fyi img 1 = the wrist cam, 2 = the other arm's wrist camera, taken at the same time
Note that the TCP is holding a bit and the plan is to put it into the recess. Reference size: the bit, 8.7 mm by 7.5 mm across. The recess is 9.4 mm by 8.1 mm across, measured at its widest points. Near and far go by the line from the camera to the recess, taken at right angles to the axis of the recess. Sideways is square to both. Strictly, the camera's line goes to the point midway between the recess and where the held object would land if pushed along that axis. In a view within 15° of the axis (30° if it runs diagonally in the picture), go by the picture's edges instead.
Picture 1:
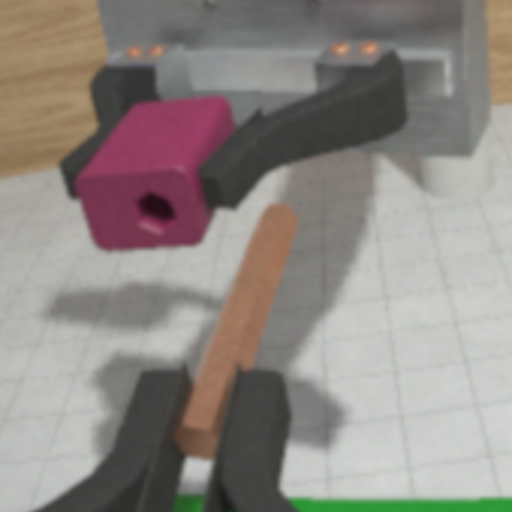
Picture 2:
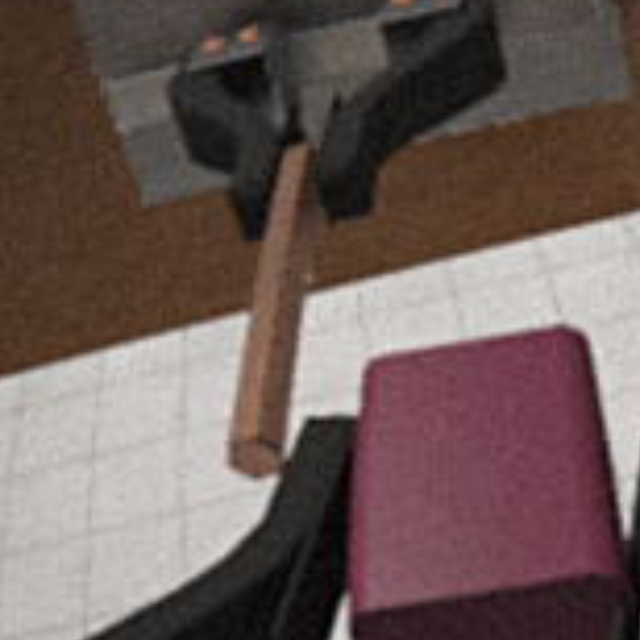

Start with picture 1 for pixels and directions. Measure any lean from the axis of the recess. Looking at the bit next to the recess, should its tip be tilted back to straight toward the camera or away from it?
Its tip should be tilted back toward the camera.
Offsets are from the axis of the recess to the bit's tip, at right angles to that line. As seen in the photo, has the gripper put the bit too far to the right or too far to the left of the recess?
It has put it too far to the right.
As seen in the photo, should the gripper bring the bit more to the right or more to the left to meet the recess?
It should bring it more to the left.
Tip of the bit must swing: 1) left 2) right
1
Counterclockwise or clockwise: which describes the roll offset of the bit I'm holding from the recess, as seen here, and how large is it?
Counterclockwise, 20°.
